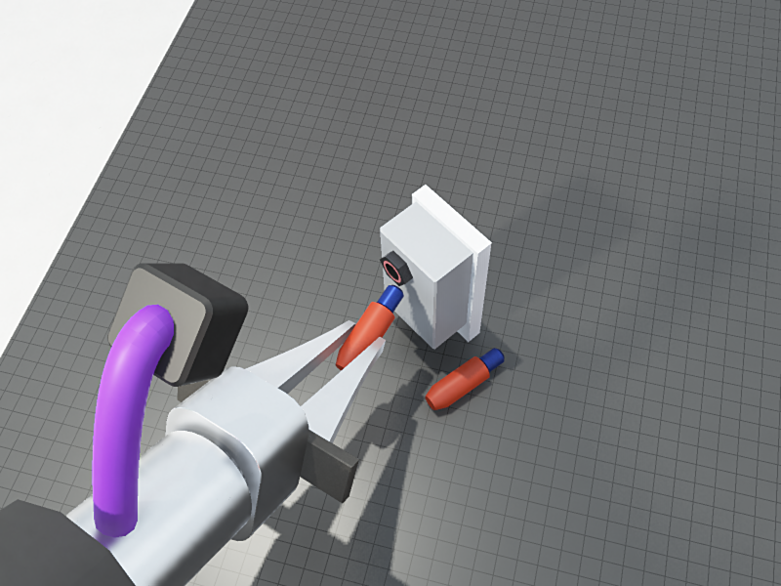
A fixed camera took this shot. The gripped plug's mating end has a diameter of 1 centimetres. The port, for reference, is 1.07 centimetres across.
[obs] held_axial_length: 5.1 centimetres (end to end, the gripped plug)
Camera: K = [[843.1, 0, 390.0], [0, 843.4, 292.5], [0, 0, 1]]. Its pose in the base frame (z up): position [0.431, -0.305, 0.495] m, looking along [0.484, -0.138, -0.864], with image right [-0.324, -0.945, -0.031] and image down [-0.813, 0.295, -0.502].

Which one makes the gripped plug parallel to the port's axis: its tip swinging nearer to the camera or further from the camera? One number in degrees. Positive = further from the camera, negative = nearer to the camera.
-2

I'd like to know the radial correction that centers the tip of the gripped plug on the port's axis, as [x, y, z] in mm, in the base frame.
[6.2, 2.5, 6.1]

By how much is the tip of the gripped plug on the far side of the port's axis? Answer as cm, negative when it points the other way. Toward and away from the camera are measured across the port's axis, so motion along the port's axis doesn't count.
0.3

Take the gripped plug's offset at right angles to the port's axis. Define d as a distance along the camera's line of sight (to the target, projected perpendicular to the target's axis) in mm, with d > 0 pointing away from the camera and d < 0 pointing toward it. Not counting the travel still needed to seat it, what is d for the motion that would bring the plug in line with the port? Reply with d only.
-3

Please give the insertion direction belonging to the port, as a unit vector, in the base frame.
[0.38, -0.93, 0.00]

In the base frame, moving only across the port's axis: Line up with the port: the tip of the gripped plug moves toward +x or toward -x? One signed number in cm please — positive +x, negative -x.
0.6

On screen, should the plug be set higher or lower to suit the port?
higher

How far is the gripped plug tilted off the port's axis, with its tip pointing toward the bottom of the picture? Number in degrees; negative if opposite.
-18

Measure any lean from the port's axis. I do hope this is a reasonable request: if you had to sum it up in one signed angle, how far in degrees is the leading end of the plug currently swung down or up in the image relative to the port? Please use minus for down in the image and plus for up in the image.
+18°

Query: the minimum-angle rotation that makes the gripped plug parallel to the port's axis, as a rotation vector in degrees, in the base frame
[6, 2, -17]
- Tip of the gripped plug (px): (397, 289)
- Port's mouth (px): (392, 271)
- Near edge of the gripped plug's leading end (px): (399, 287)
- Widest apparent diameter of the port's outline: 21 px
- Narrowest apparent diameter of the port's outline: 7 px
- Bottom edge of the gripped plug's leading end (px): (402, 292)
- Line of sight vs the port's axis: 71°
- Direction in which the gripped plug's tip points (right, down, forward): [0.53, -0.79, 0.32]
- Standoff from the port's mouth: 0.3 cm
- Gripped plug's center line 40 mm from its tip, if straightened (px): (337, 335)
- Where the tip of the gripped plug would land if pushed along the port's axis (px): (401, 286)
